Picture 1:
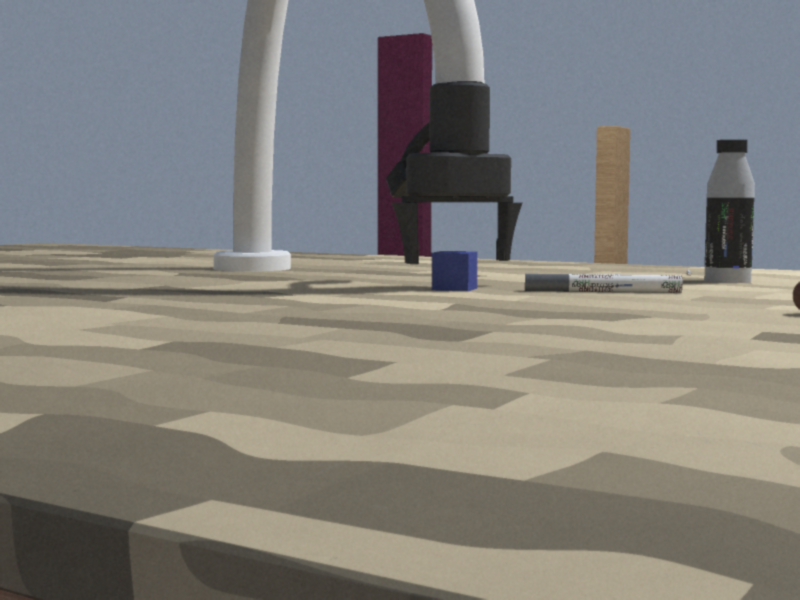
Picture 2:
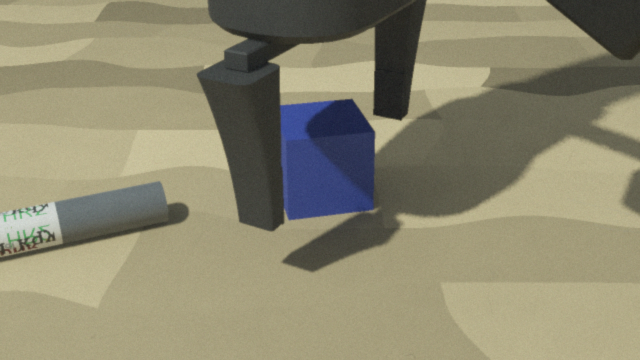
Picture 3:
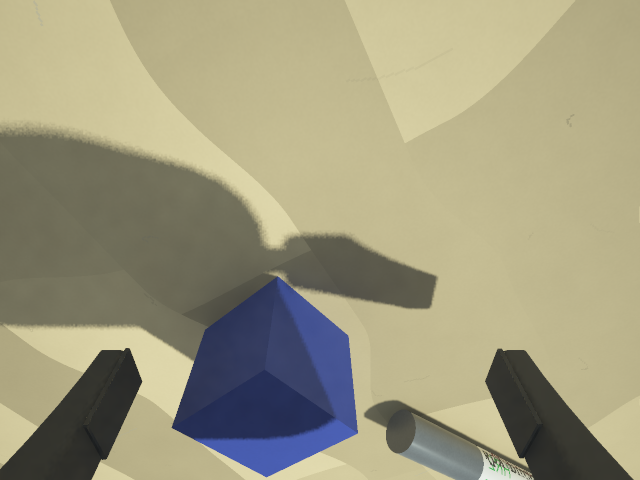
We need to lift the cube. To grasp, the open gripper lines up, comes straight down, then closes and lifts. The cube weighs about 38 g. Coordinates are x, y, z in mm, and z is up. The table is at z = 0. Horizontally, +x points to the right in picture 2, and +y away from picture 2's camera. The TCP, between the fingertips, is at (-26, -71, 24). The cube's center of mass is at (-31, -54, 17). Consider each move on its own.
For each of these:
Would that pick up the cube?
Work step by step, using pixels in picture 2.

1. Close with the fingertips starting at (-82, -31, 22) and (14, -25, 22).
Open fingertips: (204, 126) and (423, 118)
Their height above the table: 22 mm
Way in: clear.
The fingers overlap it by 13 mm from their tips.
They meet a corner or a slope.
That's too steep for friction to hold.
Answer: No

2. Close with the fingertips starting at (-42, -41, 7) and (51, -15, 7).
Open fingertips: (298, 166) and (499, 139)
Their height above the table: 7 mm
Way in: a finger hits the cube at (292, 105).
Answer: No
